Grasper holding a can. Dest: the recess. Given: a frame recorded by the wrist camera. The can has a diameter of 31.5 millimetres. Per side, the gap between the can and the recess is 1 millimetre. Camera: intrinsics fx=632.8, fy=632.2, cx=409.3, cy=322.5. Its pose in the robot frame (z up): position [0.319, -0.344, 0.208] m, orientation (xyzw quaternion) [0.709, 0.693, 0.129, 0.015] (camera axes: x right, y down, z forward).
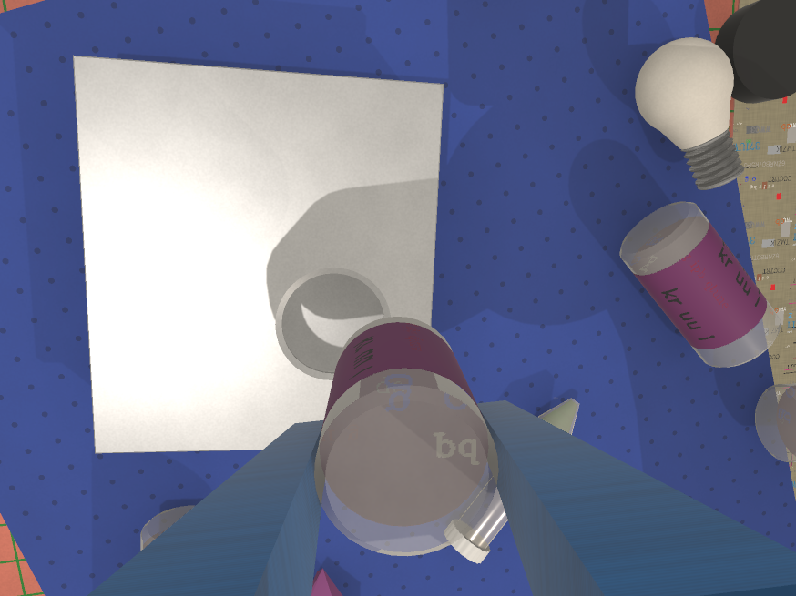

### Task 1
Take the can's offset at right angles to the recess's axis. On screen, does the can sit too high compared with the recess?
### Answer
No
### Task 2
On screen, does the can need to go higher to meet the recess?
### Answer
Yes
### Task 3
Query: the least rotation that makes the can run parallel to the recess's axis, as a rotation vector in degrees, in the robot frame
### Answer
[-6, -1, 0]
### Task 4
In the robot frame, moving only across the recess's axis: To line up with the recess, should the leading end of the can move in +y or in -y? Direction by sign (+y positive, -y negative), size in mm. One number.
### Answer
-13.9
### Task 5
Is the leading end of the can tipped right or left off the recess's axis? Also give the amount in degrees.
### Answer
6° right
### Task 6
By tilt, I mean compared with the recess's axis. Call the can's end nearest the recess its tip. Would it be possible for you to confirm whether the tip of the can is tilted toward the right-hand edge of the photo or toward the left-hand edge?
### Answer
It is tilted toward the right-hand edge.
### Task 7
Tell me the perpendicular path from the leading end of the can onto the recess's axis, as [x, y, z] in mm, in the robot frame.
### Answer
[-4.1, -13.9, 0.0]
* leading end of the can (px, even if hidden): (396, 374)
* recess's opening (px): (334, 325)
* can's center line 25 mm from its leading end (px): (400, 407)
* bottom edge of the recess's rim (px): (335, 374)
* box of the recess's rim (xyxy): [282, 274, 384, 374]
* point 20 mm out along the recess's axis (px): (337, 338)
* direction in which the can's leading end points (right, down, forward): [-0.05, -0.21, 0.98]
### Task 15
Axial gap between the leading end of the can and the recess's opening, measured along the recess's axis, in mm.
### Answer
Unclear from nearly end-on: about 27 to 49 mm. A look from the side would settle it.
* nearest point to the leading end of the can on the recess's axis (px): (342, 361)
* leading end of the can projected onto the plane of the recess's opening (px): (376, 335)
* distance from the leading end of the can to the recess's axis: 14.5 mm
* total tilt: 6°
